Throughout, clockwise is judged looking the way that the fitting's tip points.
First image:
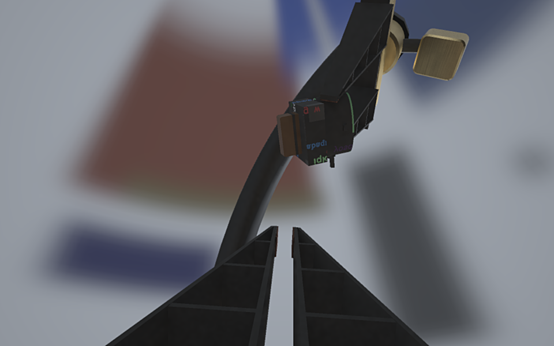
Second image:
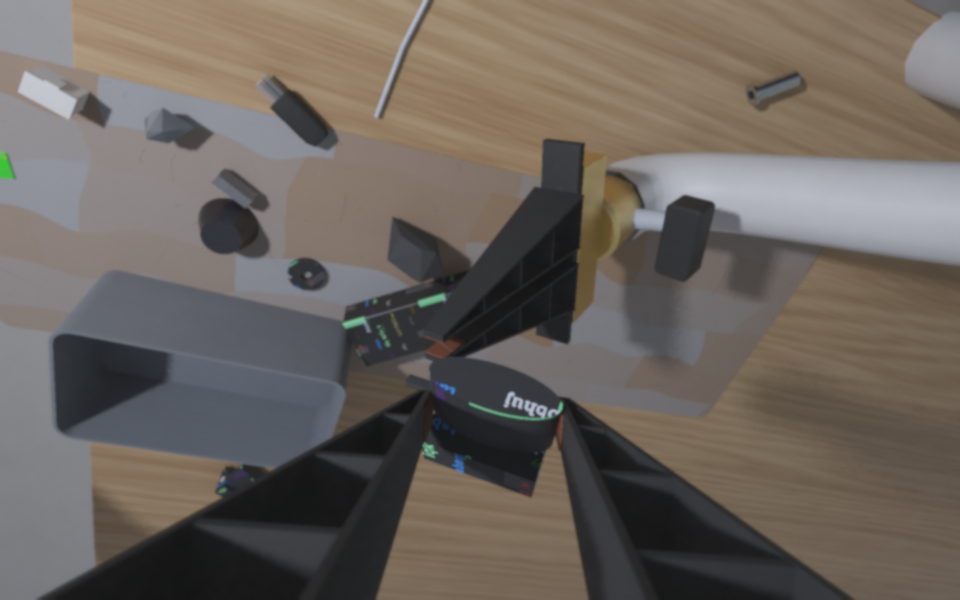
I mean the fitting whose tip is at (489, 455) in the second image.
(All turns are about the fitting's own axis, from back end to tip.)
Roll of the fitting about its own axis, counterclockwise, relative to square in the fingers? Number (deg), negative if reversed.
-17

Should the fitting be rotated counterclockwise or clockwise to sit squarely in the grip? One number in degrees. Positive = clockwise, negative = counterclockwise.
-17
